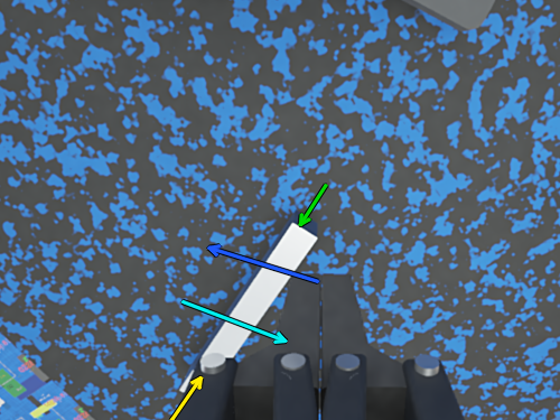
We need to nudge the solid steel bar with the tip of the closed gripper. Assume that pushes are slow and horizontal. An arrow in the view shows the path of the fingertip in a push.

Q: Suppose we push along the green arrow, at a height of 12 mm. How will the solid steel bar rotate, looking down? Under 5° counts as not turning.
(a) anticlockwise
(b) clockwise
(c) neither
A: c

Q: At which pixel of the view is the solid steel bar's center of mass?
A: (247, 308)

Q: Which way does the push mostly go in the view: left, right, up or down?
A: down

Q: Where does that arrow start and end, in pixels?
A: From (325, 185) to (300, 224)
